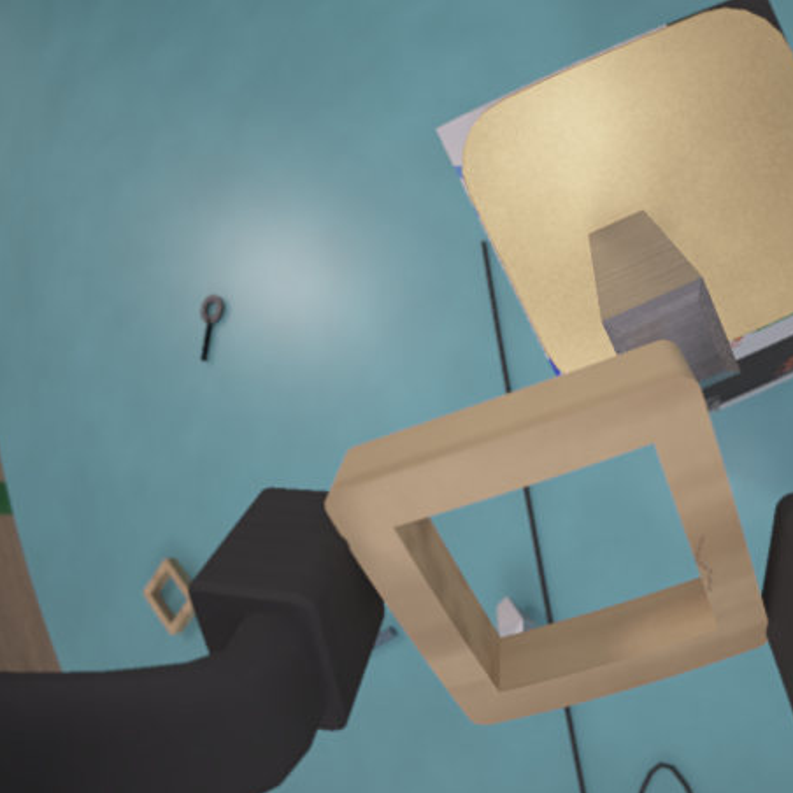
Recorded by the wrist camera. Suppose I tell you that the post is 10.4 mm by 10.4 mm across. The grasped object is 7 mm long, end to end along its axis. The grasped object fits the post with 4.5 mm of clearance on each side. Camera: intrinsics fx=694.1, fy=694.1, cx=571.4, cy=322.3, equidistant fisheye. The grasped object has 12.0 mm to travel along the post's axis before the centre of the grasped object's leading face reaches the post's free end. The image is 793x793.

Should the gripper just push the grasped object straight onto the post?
No. Swing the grasped object's back end 3° left and 4° closer to the camera, pivoting on its leading end. Turn it 5° counterclockwise, as seen from its back end. Move the grasped object 12 mm right and 10 mm closer to the camera. Then guide it straight on.
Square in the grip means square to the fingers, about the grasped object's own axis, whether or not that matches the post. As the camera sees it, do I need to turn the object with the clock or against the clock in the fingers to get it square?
with
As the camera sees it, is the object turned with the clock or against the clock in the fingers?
against
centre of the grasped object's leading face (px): [562, 532]
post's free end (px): [674, 352]
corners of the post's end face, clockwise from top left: [622, 333], [697, 300], [725, 370], [653, 401]
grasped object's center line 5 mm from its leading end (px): [565, 570]
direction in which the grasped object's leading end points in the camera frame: [-0.06, -0.34, 0.94]
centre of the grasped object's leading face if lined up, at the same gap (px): [696, 400]
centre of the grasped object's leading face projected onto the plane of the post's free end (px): [564, 467]
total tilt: 5°
